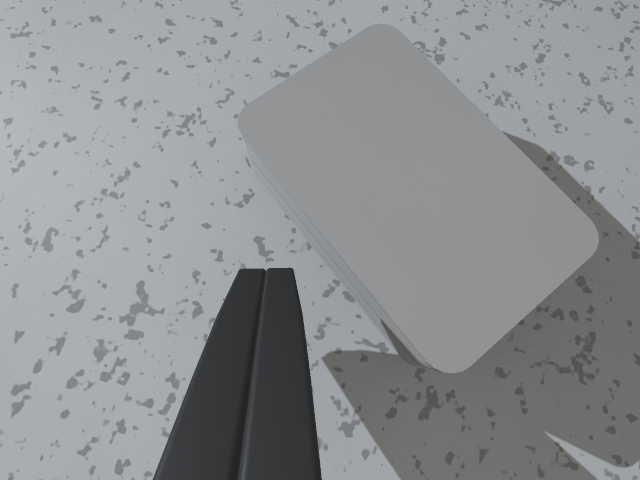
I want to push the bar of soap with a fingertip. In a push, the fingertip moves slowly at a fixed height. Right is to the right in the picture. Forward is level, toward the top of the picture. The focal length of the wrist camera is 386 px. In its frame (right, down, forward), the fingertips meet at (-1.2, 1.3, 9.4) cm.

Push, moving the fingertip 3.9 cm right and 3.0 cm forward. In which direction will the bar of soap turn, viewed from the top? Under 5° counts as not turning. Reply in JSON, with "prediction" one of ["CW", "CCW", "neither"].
{"prediction": "neither"}
